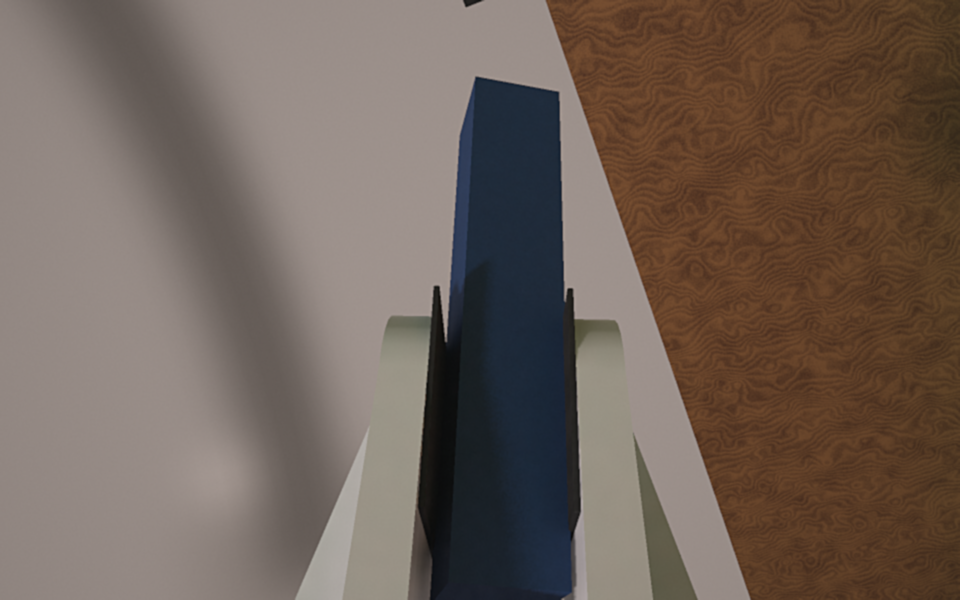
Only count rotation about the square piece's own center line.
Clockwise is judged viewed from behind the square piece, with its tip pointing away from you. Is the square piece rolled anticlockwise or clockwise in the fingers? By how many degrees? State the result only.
13° clockwise
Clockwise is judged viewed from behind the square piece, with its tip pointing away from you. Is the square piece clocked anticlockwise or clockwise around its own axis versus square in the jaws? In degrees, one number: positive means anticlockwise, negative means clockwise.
-13
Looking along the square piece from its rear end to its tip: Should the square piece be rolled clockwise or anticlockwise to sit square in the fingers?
Anticlockwise
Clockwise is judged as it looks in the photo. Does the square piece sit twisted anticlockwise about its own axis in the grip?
No
